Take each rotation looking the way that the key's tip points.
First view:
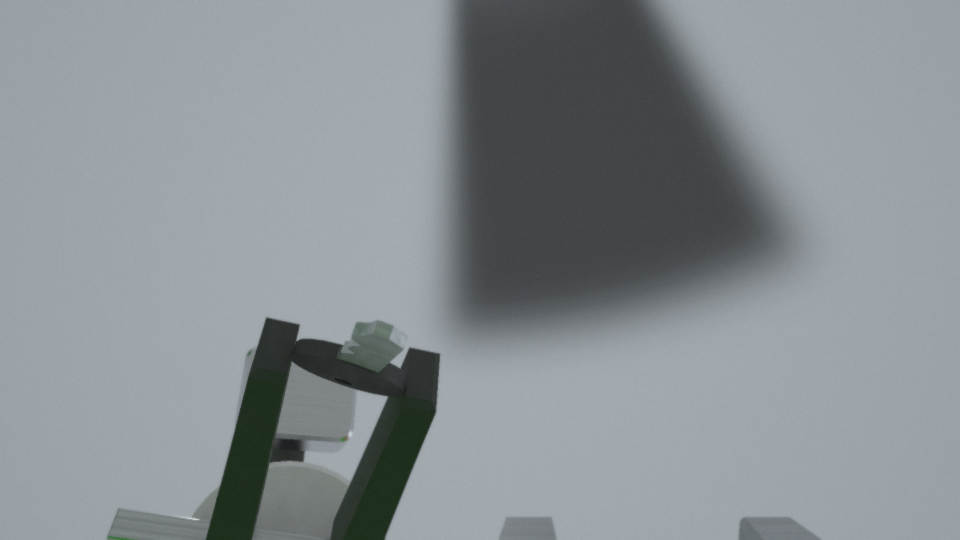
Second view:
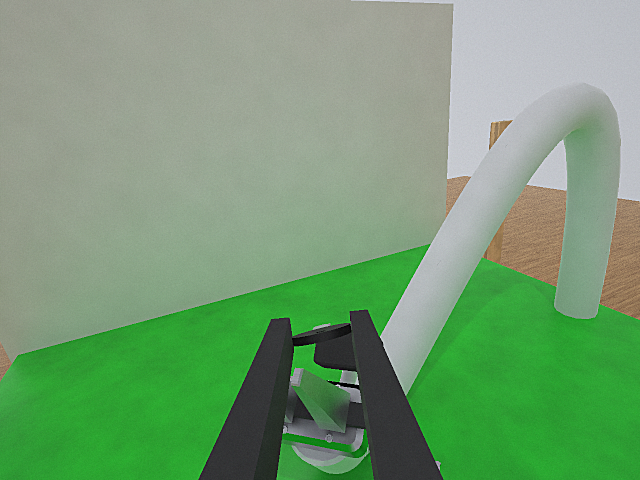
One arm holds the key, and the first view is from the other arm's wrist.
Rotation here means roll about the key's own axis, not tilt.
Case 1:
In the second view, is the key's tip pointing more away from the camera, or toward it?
Away
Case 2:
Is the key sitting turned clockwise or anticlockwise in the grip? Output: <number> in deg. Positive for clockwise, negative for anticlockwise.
-8
